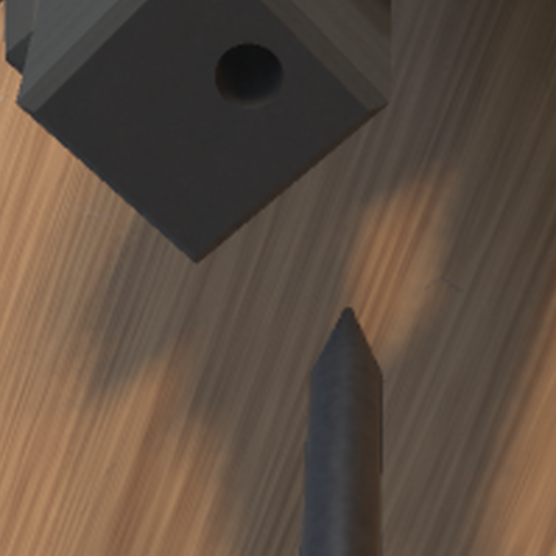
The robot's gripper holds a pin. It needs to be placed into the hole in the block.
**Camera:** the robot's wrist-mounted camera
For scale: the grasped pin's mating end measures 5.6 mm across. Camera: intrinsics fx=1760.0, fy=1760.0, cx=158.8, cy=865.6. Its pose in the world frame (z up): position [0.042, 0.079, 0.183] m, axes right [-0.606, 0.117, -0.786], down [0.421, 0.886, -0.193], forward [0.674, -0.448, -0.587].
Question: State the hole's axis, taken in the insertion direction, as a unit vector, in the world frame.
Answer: [0.00, -0.97, -0.25]

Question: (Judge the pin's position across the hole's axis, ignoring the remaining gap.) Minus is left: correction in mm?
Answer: -9.4 mm

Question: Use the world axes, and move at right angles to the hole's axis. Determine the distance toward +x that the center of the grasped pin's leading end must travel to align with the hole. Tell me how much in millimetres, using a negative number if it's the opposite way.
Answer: 4.3

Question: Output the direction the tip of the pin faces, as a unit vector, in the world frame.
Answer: [0.00, -0.97, -0.25]

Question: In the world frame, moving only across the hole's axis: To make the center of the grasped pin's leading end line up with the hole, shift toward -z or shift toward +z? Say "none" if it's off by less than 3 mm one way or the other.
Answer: +z

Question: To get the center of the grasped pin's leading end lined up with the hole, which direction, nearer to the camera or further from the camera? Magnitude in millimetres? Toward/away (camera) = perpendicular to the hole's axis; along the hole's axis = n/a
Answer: Nearer, 1.9 mm
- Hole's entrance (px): (249, 76)
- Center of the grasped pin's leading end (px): (348, 311)
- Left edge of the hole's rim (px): (214, 75)
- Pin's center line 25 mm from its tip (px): (340, 537)
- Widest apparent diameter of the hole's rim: 69 px
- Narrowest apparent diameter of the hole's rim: 65 px
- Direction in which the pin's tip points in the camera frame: [0.08, -0.81, 0.58]
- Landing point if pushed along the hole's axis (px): (355, 101)
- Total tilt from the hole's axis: 0°
